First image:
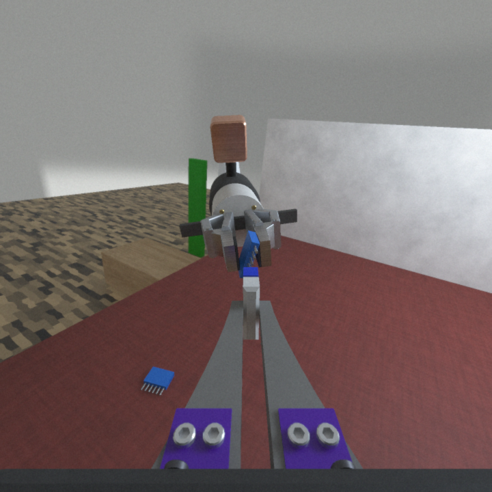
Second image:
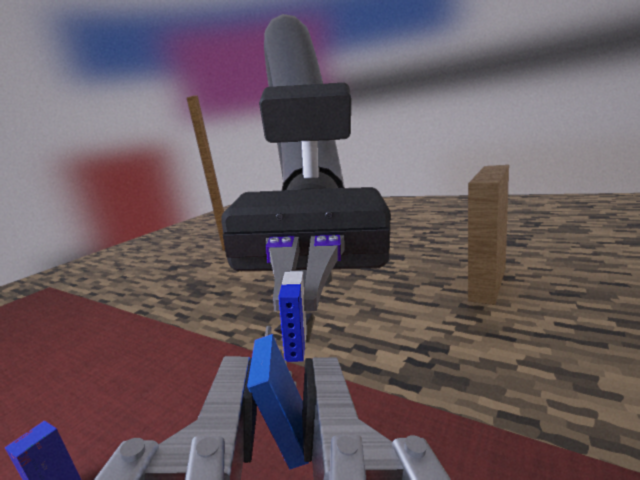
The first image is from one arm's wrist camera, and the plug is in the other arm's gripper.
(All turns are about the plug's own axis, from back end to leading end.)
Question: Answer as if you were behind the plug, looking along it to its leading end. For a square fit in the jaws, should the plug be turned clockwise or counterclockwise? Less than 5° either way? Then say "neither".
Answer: clockwise
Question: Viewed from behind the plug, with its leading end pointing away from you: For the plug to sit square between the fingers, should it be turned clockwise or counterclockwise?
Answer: clockwise
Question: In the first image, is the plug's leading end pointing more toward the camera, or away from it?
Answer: toward
